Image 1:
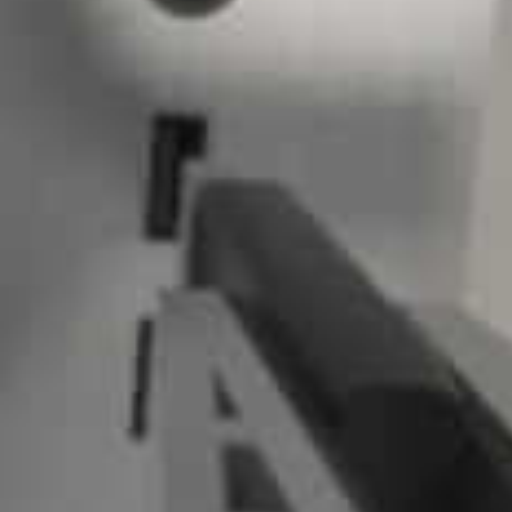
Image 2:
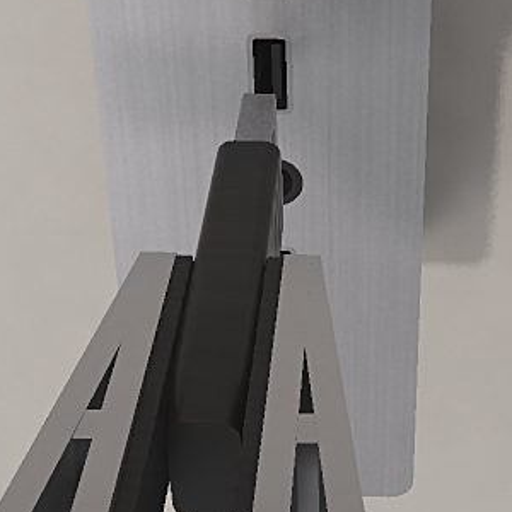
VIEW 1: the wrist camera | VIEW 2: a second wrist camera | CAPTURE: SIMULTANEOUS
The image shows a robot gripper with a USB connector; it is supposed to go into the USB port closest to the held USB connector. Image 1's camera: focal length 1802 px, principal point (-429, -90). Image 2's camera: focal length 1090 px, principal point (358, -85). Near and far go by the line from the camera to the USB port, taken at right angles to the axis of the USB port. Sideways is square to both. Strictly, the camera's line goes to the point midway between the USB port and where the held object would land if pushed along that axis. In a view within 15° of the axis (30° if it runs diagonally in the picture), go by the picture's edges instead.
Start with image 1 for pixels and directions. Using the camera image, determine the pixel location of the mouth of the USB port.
(176, 179)
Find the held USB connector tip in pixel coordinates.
(205, 229)
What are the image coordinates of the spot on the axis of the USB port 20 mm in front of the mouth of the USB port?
(222, 256)
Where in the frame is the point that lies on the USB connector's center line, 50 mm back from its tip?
(385, 486)
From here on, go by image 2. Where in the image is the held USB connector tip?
(261, 128)
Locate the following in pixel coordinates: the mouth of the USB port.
(270, 74)
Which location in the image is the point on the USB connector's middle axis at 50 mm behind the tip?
(208, 452)
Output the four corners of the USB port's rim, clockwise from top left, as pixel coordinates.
(252, 38), (285, 38), (287, 109), (255, 109)
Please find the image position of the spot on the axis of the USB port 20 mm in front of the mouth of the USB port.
(256, 157)
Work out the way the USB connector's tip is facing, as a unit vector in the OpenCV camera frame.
[0.02, -0.46, 0.89]
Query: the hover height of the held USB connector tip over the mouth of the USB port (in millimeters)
13.5 mm
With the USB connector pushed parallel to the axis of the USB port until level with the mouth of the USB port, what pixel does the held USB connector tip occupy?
(270, 74)
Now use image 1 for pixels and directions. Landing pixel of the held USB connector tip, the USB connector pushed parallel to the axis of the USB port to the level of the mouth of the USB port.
(176, 178)
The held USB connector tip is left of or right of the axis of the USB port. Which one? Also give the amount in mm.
0.0 mm
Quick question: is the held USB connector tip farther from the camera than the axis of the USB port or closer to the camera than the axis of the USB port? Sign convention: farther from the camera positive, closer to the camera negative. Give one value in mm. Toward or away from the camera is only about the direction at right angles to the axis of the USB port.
0.0
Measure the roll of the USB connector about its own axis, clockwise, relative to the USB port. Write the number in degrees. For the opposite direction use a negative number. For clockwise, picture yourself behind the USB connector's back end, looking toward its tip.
0
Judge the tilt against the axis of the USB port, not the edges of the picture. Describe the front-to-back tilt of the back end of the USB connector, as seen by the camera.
Leaning toward the camera
